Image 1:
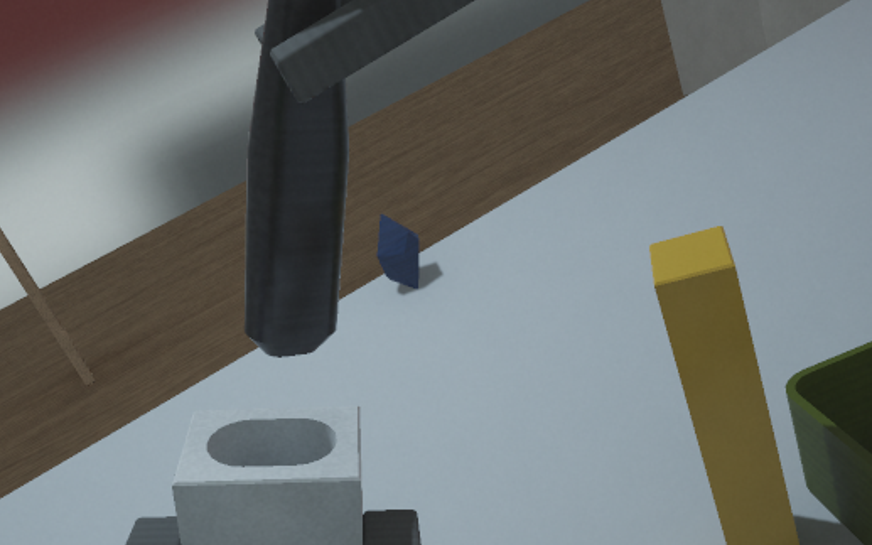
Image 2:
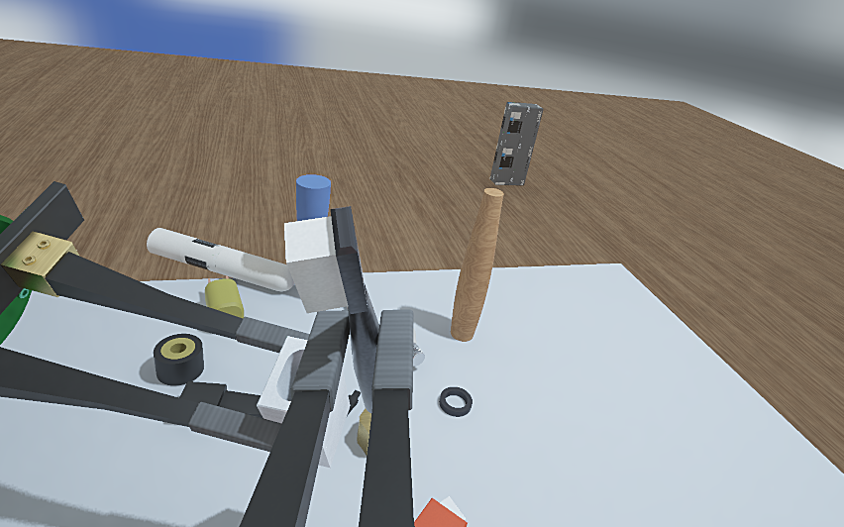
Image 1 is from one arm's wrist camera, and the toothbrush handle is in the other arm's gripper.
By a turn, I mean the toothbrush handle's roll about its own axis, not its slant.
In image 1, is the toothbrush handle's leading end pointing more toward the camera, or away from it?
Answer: Away
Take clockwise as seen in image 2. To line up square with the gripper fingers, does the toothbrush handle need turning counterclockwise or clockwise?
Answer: Clockwise
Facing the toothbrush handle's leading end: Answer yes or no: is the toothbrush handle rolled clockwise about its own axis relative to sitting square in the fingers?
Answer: Yes
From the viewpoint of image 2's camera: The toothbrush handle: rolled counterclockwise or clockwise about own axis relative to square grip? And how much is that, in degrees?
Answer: Counterclockwise, 10.8°
